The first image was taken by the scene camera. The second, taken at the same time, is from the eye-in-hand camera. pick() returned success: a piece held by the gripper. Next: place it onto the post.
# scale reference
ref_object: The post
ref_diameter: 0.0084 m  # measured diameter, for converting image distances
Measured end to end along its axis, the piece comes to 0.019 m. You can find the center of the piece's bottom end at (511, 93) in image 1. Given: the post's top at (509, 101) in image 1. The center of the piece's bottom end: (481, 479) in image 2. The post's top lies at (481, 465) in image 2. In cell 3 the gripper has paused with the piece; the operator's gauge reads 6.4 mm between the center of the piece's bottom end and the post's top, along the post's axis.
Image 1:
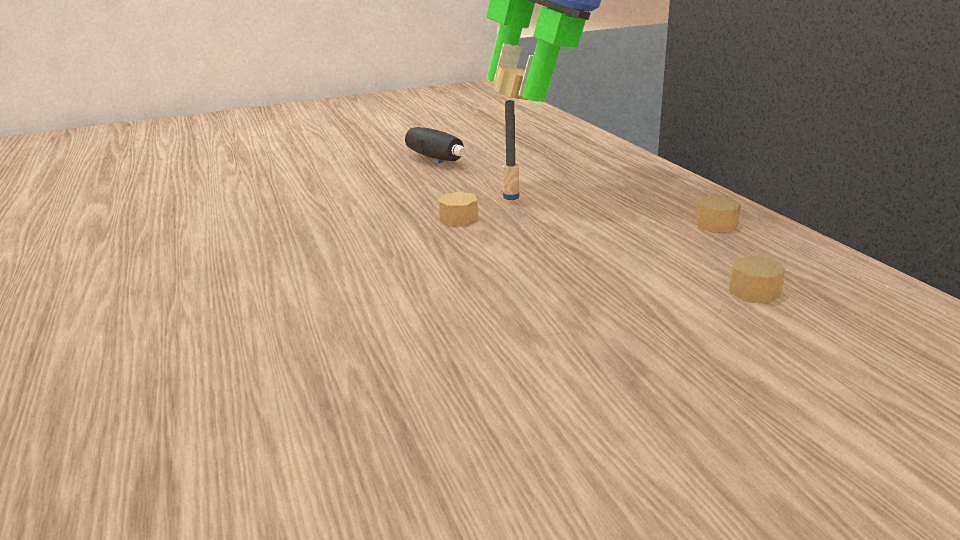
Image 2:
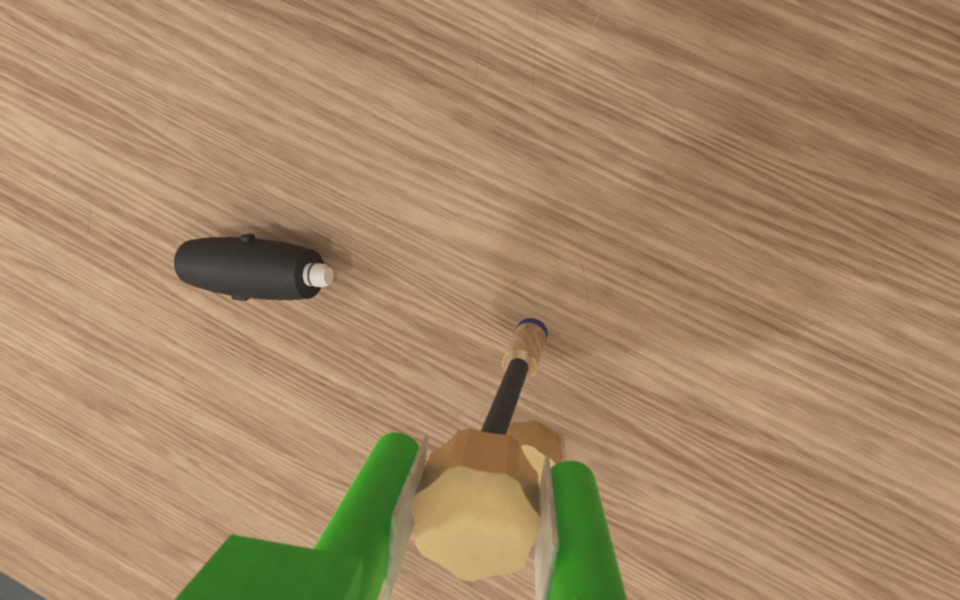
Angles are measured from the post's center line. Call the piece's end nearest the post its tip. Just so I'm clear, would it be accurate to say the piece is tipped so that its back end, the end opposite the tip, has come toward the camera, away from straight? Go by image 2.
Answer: Yes

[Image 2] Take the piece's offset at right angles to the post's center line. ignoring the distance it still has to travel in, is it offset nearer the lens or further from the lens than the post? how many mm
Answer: nearer the lens, 1.4 mm

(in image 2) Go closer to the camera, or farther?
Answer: Farther.

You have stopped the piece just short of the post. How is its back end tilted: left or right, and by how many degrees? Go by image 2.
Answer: Right, 7°

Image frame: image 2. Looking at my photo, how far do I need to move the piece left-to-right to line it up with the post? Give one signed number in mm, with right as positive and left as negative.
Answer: -1.5 mm

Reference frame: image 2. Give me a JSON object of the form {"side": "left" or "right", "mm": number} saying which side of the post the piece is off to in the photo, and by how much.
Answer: {"side": "right", "mm": 1.5}
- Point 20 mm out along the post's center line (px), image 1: (509, 77)
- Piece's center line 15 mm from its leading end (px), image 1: (516, 76)
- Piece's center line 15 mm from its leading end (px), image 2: (476, 513)
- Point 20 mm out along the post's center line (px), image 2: (460, 518)
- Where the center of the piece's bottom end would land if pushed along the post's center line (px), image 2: (486, 464)
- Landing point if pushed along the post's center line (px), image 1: (511, 101)
